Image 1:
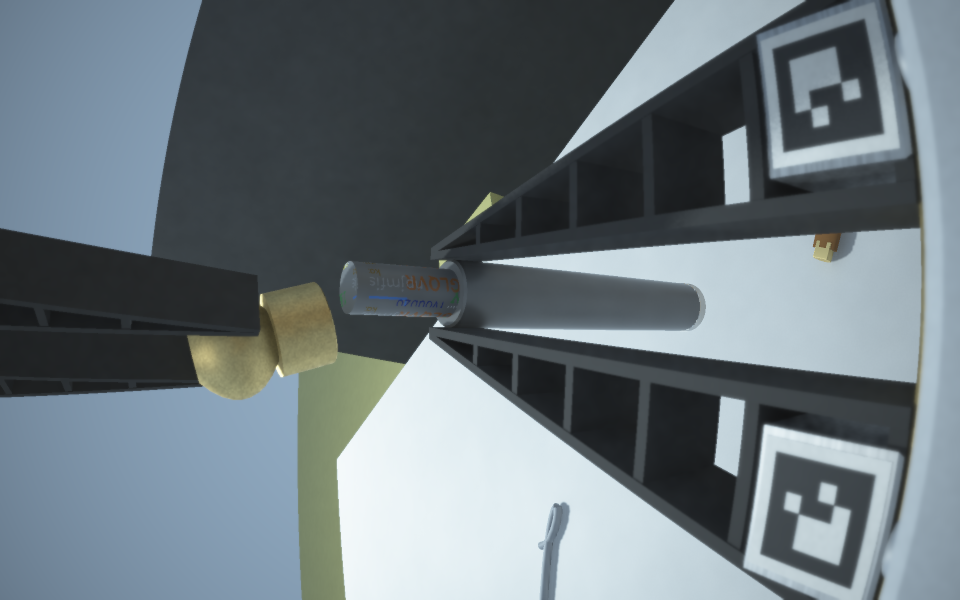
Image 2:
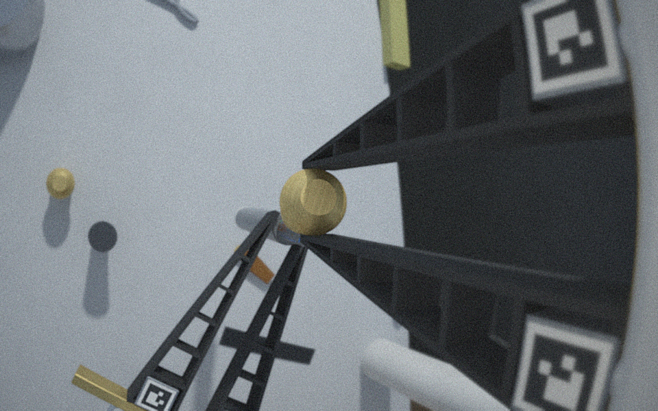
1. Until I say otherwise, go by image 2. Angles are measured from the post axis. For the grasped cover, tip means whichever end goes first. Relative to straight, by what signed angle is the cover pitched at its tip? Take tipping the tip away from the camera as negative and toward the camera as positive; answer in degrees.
-13°

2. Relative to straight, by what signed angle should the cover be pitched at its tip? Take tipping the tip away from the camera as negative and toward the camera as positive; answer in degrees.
+13°

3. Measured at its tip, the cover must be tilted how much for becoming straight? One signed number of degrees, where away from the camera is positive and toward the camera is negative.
-13°

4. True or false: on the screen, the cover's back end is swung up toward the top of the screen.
True

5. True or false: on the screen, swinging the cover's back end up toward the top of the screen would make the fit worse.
True

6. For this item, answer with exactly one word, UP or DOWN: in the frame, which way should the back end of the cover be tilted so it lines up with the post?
DOWN

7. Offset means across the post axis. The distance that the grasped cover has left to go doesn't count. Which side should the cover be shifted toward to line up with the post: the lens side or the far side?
the far side

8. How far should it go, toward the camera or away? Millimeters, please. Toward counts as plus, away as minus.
-5.7 mm

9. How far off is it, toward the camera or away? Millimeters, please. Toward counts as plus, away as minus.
+5.7 mm

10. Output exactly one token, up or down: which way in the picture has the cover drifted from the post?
up

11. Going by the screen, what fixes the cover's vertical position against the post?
Bring it lower
